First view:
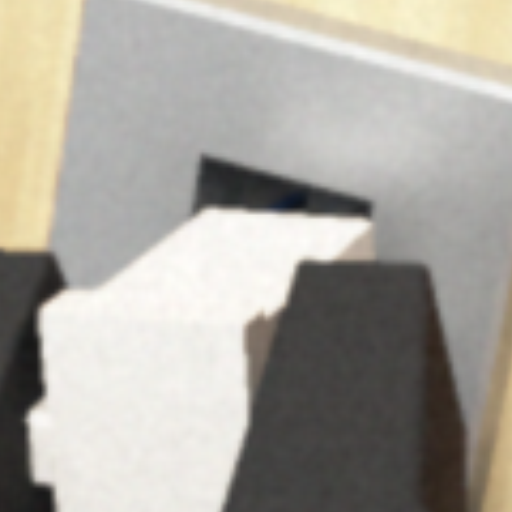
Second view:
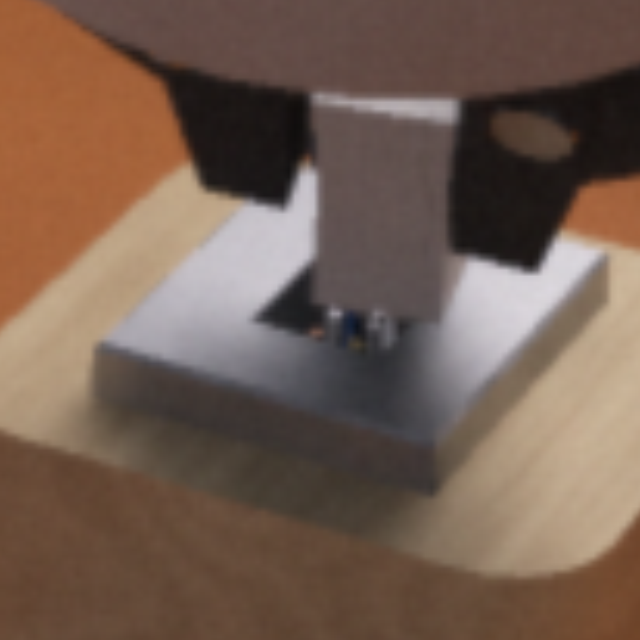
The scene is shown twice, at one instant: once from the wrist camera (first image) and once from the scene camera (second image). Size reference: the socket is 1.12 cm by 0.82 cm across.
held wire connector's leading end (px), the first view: [298, 325]
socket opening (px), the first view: [267, 292]
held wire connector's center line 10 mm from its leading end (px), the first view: [198, 419]
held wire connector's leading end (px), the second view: [398, 270]
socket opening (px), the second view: [356, 295]
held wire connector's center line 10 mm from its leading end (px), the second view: [405, 121]
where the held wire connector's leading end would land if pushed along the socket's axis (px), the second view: [396, 307]
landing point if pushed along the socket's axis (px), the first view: [320, 307]
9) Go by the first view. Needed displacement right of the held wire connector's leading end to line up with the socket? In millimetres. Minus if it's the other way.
-2.5
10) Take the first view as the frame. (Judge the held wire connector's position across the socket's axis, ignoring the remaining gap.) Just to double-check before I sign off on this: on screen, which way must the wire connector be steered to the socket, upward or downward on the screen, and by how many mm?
Upward, 0.6 mm
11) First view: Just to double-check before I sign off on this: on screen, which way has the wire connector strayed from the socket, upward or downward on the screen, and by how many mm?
Downward, 0.6 mm
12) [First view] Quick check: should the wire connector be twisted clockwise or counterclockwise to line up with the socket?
clockwise
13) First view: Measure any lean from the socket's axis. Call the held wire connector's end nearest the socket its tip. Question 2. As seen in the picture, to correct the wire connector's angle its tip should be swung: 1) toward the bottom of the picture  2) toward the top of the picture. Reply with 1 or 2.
1
